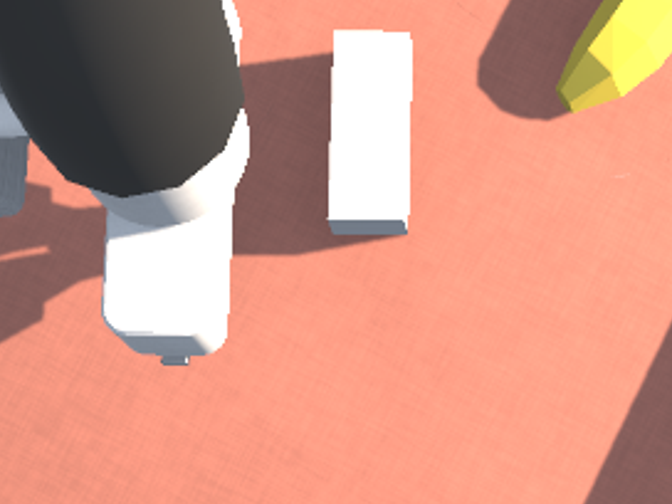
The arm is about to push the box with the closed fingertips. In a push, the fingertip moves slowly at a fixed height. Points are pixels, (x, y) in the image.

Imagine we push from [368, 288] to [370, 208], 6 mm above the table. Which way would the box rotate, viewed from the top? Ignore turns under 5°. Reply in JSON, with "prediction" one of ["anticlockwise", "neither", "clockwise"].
{"prediction": "neither"}
